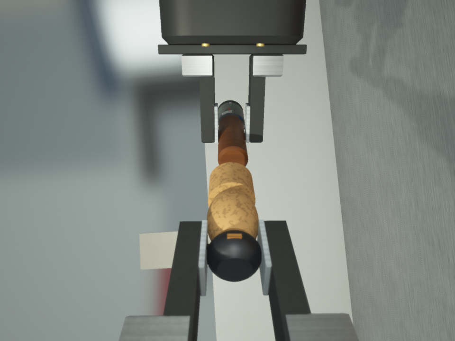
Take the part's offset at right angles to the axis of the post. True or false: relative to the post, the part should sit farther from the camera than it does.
True

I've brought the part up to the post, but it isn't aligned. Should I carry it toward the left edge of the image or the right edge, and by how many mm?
The right edge, 2.1 mm
